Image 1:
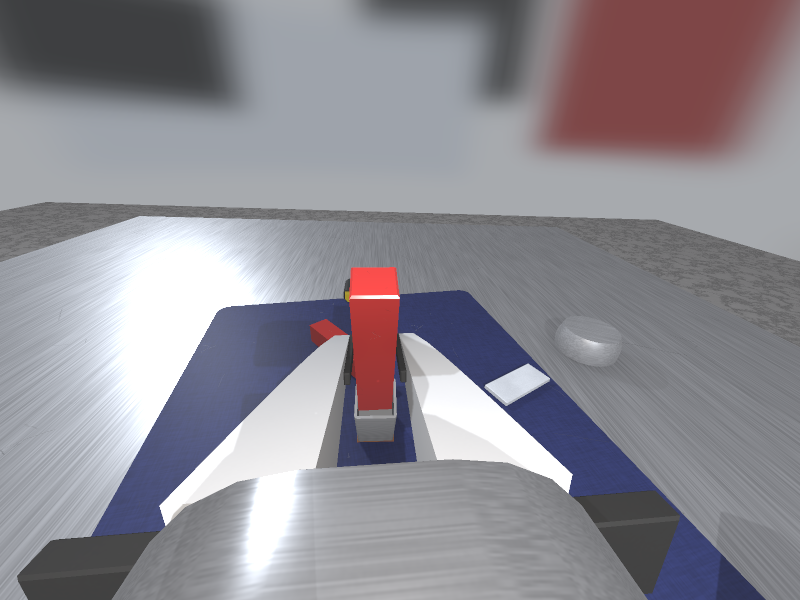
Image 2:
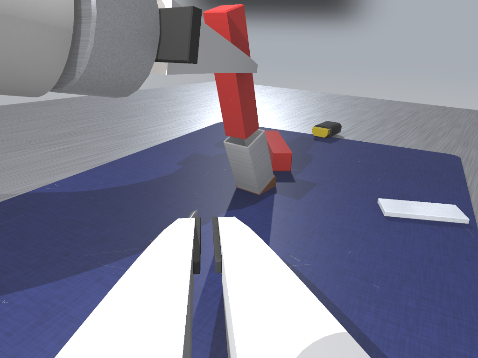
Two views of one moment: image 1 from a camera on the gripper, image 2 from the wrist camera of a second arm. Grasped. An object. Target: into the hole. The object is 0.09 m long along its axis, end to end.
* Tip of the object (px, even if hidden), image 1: (374, 395)
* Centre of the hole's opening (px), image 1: (375, 397)
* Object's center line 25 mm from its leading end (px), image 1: (374, 372)
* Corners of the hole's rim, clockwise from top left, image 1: (358, 380), (393, 380), (394, 415), (356, 415)
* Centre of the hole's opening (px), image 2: (244, 136)
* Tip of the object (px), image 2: (242, 132)
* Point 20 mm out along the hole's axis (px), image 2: (238, 114)
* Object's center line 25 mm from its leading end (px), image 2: (238, 103)
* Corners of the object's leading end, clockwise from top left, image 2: (227, 136), (239, 126), (257, 129), (245, 139)
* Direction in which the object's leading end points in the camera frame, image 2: [0.15, 0.82, 0.56]
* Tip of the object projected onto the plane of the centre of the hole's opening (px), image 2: (243, 136)
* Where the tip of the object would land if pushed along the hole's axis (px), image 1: (374, 397)
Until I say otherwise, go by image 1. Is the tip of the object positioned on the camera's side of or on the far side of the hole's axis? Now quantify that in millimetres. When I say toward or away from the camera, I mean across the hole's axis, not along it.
0 mm
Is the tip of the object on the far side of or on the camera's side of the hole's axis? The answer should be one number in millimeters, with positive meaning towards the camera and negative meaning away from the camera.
0
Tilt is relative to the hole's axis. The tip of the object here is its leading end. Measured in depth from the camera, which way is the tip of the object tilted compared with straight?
Toward the camera
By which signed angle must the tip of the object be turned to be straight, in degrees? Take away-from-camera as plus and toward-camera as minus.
+7.3°
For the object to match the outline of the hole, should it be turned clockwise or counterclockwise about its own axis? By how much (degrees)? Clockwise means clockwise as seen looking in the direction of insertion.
2.0 degrees clockwise
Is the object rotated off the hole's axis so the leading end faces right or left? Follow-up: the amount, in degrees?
0.2 degrees right
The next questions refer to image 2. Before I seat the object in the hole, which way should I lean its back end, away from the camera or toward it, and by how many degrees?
Toward the camera, by 5.5 degrees.
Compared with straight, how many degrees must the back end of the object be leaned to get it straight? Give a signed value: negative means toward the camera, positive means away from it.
-5.5°
